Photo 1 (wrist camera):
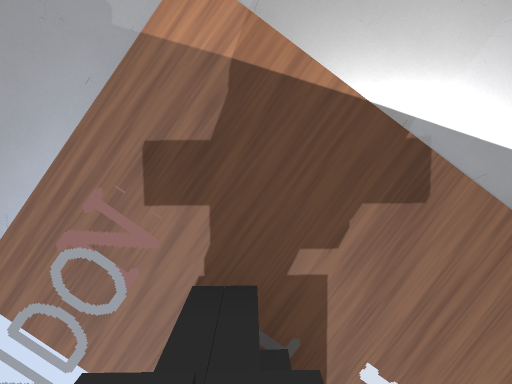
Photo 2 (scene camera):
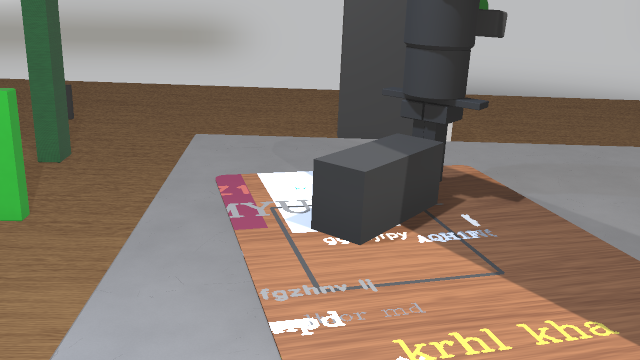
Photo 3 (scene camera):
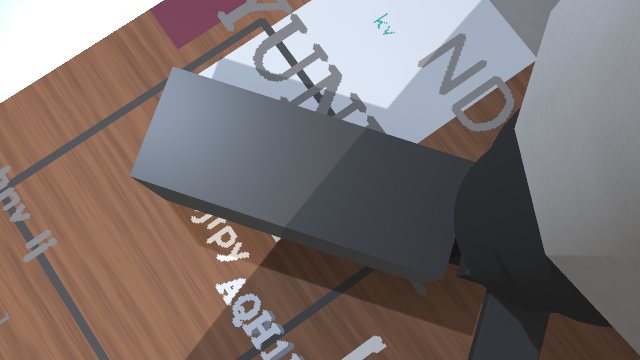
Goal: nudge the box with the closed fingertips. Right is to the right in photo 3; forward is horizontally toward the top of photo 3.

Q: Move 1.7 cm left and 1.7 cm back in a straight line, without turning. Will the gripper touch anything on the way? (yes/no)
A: yes
